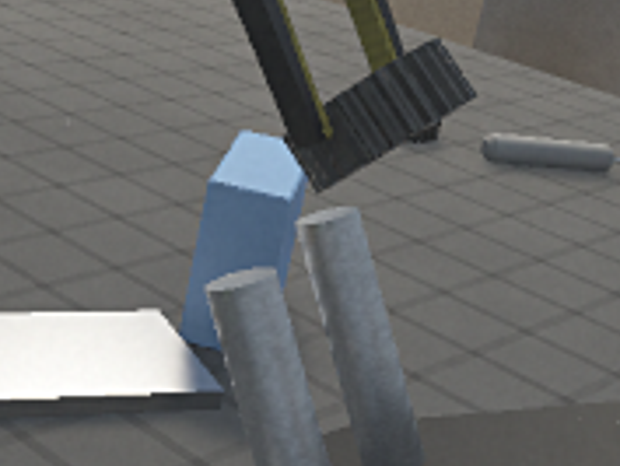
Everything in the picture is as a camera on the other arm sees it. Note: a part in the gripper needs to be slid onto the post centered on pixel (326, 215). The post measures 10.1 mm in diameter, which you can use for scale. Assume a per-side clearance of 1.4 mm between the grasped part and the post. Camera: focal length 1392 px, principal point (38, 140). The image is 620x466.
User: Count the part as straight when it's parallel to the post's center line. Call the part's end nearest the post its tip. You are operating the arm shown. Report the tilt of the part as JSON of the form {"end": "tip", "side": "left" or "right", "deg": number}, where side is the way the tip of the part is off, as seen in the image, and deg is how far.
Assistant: {"end": "tip", "side": "right", "deg": 17.5}
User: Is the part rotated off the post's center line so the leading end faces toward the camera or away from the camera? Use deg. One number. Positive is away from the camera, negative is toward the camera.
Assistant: -9.7
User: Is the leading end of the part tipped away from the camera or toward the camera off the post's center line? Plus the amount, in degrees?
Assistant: toward, 9.7°
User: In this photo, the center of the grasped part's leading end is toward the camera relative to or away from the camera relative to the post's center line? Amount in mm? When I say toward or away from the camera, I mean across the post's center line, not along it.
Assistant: Hard to tell from this view: somewhere between 16 mm toward and 2 mm toward. I'd look again from closer, or from another side.
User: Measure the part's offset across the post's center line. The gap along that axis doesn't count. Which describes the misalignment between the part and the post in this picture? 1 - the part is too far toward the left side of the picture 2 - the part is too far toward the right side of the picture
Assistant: 2
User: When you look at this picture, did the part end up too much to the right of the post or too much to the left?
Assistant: right
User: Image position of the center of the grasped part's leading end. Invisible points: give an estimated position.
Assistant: (396, 145)
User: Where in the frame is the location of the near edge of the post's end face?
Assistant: (327, 221)
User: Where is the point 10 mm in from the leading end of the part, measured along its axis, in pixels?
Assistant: (360, 90)
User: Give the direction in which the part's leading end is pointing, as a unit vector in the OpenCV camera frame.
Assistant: [0.51, 0.84, -0.16]
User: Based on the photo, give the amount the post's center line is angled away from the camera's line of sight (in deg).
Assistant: 79.9°
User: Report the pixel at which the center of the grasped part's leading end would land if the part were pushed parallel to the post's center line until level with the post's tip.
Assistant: (412, 201)
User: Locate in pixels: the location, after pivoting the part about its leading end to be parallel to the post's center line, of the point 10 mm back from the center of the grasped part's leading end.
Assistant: (379, 82)
